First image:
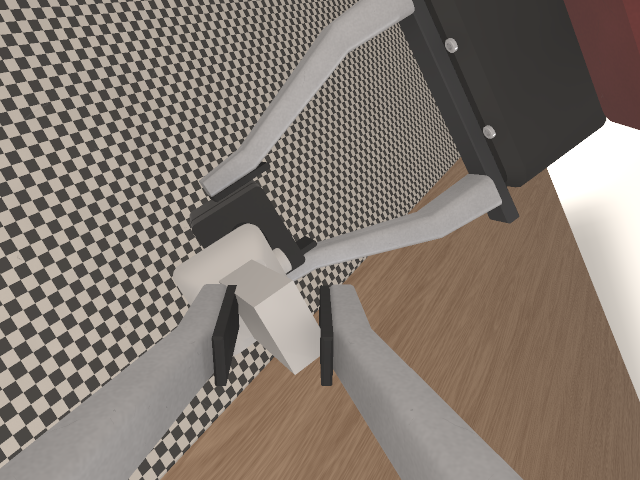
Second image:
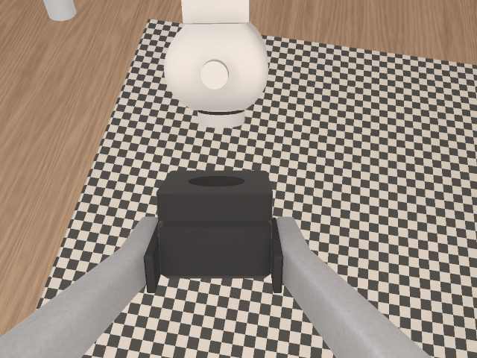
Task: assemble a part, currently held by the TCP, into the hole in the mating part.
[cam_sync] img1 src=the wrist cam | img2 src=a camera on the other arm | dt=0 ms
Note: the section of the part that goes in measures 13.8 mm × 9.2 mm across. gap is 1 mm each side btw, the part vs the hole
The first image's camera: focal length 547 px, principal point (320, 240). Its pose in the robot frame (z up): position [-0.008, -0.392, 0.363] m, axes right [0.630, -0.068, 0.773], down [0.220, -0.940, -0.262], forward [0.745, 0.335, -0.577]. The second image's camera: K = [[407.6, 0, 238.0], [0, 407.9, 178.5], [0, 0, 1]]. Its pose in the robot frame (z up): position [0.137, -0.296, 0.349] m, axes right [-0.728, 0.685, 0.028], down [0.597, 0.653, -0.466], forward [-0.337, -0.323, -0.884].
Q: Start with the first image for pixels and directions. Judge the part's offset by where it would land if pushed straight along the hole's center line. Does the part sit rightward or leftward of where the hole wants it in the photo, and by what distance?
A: Leftward, 11.5 mm
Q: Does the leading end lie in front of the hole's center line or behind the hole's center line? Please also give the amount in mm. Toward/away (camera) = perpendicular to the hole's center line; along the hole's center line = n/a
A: Behind, 1.1 mm
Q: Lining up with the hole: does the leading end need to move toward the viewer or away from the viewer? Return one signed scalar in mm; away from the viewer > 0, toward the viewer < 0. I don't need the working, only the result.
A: -1.1
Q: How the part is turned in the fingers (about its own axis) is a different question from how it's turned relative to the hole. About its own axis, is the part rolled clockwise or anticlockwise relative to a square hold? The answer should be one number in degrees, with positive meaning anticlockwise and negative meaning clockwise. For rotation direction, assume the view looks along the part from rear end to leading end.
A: 30
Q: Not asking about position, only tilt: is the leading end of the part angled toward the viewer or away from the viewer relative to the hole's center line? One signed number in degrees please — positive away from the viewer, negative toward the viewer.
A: 1
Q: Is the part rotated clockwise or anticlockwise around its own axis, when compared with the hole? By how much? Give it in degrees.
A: Clockwise, 3 degrees
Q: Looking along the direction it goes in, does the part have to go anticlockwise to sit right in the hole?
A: Yes
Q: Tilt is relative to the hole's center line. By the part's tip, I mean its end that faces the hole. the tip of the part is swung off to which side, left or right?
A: left
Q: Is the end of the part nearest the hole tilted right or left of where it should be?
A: left
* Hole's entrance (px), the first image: (250, 245)
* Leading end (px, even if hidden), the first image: (221, 276)
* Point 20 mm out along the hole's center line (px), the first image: (260, 262)
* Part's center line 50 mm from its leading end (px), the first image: (287, 324)
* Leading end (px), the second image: (221, 123)
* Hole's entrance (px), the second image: (216, 181)
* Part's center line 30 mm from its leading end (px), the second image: (217, 13)
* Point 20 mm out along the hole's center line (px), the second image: (215, 107)
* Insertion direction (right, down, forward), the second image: [0.00, 0.97, 0.26]
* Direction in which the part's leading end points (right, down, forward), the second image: [0.02, 0.89, 0.45]
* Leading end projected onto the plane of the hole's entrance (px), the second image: (221, 171)
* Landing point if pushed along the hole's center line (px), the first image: (217, 262)
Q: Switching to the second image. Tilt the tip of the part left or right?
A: Left
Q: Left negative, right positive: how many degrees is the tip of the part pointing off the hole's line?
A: 2°
